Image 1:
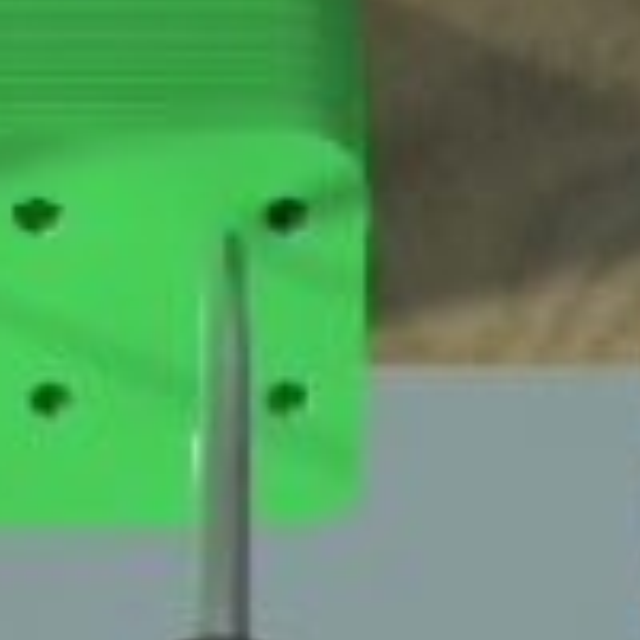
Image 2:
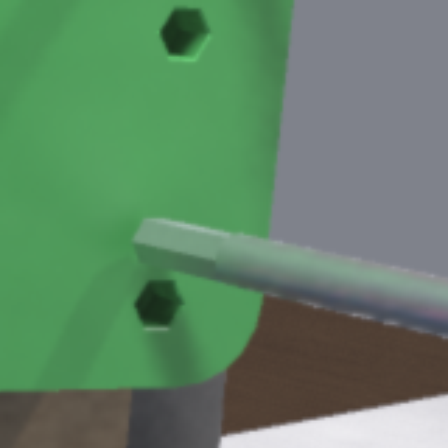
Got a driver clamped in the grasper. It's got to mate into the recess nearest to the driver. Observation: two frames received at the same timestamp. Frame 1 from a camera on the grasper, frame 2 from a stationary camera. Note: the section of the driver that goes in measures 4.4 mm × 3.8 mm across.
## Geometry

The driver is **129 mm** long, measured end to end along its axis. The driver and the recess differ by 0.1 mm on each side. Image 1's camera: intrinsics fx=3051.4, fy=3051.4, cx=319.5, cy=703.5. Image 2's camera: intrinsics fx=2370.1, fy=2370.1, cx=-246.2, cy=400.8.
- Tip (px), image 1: (224,247)
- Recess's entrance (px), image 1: (288,216)
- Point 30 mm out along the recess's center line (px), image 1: (293,441)
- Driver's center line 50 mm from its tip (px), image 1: (221,514)
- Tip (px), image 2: (148,240)
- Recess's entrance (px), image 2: (159,305)
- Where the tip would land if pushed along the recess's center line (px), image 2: (139,237)
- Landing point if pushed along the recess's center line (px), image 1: (224,236)

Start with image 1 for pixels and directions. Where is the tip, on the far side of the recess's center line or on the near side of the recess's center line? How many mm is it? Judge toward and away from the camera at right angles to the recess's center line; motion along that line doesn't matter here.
Far side, 2 mm

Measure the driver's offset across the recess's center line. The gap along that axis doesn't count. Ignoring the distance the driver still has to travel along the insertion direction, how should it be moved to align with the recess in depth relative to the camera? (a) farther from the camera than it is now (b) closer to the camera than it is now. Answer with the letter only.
b

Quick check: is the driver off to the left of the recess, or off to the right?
It's off to the left.

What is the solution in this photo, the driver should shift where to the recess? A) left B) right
B

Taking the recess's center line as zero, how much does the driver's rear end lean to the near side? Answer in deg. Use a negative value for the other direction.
16

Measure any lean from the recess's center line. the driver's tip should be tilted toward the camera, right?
yes

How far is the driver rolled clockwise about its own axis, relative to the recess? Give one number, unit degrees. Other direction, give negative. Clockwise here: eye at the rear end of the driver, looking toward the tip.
1

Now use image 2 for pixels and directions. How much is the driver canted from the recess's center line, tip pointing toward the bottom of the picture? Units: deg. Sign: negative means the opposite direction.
5

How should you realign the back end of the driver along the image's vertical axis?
Tilt it down
